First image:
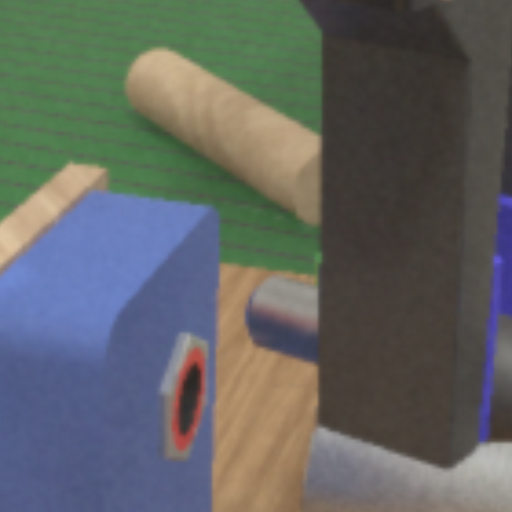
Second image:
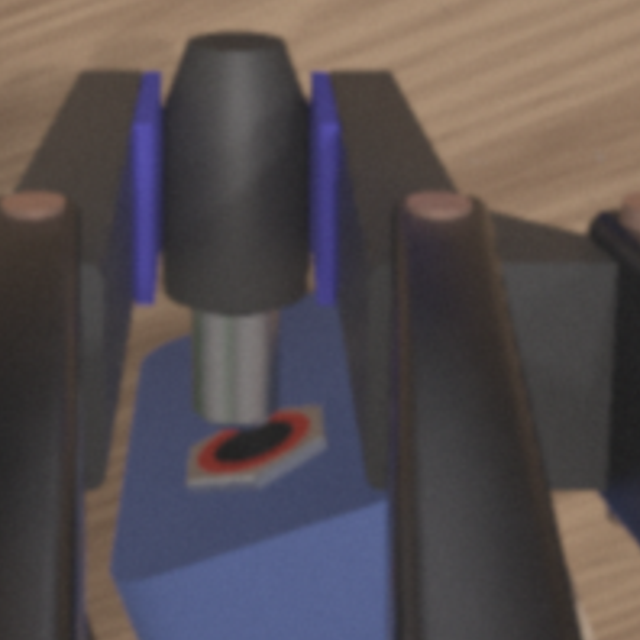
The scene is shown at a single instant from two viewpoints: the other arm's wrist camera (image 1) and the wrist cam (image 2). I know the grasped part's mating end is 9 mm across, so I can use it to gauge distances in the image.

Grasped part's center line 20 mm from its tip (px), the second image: (235, 231)
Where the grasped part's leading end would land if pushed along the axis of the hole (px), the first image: (188, 297)
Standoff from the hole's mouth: 9.2 mm
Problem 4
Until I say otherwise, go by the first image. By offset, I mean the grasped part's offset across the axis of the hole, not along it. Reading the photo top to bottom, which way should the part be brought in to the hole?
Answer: Toward the bottom
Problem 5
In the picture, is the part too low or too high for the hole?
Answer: It's too high in the picture.
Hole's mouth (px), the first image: (189, 399)
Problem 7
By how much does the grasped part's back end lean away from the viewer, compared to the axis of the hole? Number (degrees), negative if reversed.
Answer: -18.3
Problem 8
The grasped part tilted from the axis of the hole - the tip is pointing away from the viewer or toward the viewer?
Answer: Away
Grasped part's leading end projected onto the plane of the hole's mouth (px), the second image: (265, 496)
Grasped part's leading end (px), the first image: (260, 308)
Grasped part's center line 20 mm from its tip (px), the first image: (401, 351)
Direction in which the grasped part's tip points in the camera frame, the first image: [-0.81, -0.27, 0.52]
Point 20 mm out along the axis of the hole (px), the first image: (342, 424)
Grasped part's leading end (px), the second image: (235, 417)
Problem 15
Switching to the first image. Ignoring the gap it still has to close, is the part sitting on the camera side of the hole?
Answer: Yes
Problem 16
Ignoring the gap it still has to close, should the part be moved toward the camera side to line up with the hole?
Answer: No
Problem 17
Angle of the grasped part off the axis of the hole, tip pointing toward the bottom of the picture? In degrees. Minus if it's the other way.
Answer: -7.6
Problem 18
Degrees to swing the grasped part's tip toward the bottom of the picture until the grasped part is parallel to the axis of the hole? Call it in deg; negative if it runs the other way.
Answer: +7.6
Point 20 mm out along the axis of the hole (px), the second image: (192, 280)
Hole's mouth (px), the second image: (253, 441)
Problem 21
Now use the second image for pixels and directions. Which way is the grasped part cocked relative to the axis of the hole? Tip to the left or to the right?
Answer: Left
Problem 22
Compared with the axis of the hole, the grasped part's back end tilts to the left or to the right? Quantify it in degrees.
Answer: 19.3° right
